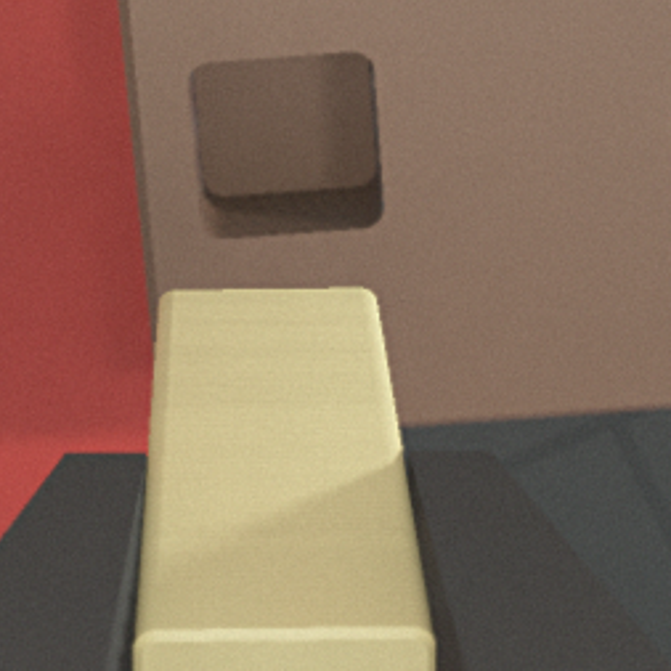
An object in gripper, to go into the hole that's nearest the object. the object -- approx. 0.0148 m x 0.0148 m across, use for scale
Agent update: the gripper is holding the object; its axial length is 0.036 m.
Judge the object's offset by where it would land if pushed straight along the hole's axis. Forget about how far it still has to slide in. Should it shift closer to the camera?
Yes
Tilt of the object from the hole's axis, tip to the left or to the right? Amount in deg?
1 degree left
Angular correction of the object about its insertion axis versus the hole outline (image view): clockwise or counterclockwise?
counterclockwise
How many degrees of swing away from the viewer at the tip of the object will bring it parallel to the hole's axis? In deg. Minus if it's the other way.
5
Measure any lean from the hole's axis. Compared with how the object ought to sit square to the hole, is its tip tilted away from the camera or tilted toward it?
Toward it
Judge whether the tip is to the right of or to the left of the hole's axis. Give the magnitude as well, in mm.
2.1 mm left
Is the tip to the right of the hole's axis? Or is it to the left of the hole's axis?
left
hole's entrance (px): (286, 146)
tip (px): (268, 383)
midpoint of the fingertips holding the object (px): (277, 561)
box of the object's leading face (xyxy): [158, 285, 376, 478]
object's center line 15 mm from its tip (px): (273, 511)
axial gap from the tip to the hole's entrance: 36.9 mm
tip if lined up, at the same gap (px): (296, 317)
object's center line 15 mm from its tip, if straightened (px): (270, 492)
